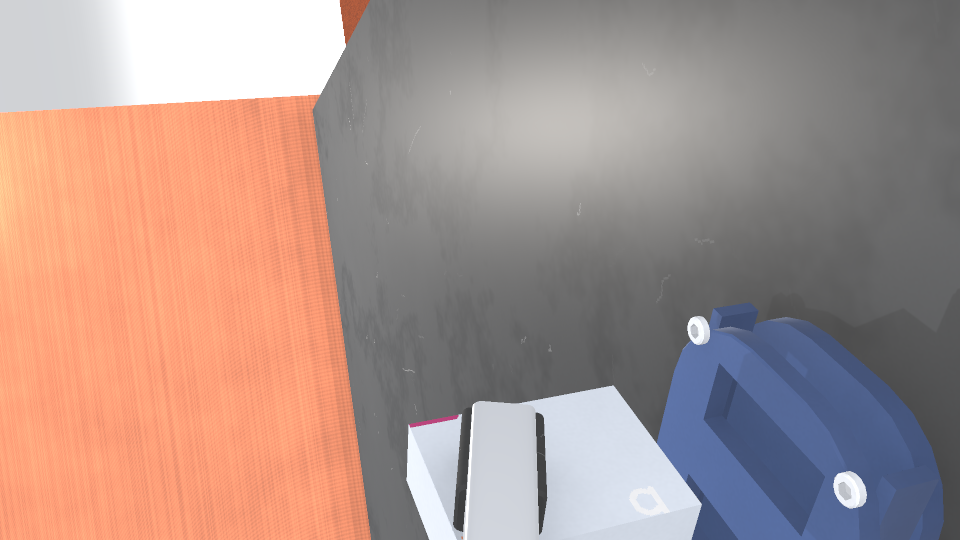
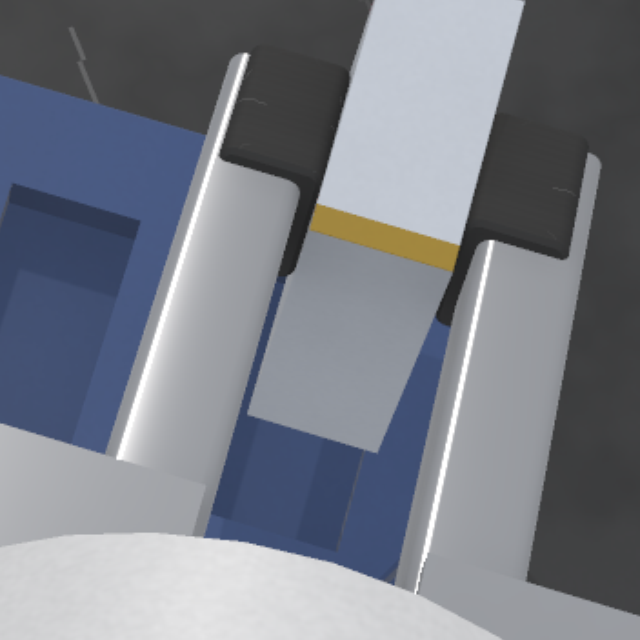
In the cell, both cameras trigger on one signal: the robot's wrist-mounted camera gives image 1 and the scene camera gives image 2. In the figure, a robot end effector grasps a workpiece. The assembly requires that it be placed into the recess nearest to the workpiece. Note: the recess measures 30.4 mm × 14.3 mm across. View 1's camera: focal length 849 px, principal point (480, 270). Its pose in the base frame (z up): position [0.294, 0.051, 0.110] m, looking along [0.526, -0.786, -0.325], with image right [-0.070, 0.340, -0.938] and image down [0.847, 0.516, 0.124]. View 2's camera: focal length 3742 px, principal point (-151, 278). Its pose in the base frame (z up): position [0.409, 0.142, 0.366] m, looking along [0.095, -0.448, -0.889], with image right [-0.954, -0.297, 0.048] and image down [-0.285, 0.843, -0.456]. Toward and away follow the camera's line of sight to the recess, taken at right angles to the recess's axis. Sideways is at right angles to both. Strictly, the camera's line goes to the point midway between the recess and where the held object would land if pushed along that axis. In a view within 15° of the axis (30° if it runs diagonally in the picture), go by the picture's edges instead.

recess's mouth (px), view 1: (758, 445)
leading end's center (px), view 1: (647, 468)
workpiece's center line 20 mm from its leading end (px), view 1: (540, 492)
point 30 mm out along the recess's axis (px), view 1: (609, 479)
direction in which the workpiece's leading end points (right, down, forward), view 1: [0.94, -0.12, 0.32]
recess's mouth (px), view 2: (306, 403)
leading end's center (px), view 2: (347, 306)
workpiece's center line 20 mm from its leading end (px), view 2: (383, 210)
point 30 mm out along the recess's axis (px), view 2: (354, 271)
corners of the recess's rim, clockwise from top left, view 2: (275, 260), (406, 299), (337, 552), (202, 511)
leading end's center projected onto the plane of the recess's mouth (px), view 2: (311, 405)
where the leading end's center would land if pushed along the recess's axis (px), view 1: (758, 442)
